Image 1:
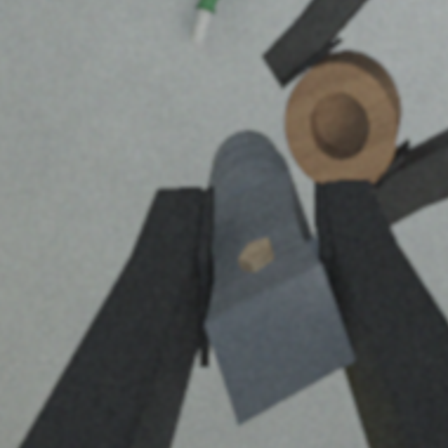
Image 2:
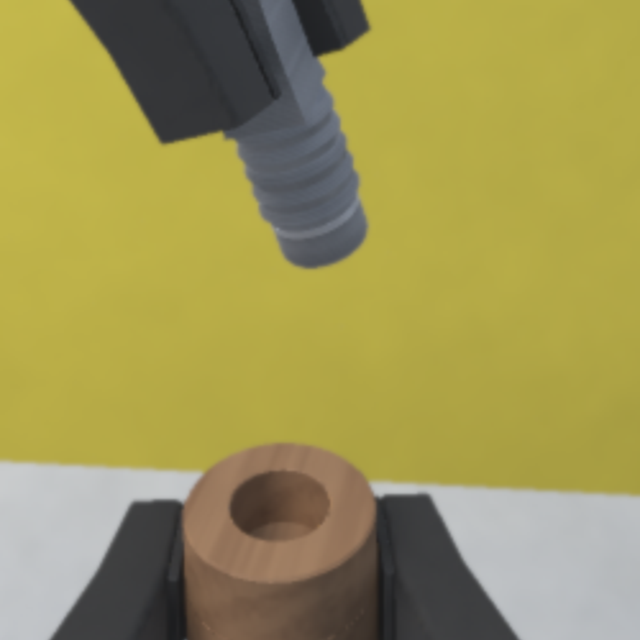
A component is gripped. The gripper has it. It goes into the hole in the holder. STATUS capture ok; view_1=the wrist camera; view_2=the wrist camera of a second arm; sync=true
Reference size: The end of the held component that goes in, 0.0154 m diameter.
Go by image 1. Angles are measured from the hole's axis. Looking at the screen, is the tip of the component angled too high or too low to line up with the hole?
Too high

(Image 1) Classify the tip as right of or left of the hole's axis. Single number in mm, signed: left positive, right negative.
16

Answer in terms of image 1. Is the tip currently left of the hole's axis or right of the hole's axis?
Left

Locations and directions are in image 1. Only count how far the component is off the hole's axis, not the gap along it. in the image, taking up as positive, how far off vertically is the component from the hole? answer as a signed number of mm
-1 mm

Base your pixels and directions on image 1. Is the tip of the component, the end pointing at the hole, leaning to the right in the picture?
No

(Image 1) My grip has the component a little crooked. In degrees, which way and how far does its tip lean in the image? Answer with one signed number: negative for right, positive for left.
19.4°

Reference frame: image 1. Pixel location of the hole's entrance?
(339, 125)

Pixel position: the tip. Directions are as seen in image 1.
(246, 167)

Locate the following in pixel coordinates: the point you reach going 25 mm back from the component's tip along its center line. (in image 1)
(257, 224)

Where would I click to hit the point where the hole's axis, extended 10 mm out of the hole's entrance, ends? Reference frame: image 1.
(334, 135)

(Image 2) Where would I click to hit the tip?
(325, 239)

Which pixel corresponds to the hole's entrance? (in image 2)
(279, 502)

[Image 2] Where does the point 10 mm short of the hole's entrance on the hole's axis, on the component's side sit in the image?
(278, 441)

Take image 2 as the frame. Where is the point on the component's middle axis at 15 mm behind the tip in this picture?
(299, 164)

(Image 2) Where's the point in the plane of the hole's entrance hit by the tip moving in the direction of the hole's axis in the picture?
(329, 446)

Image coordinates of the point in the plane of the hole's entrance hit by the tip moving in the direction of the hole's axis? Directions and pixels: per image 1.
(280, 126)
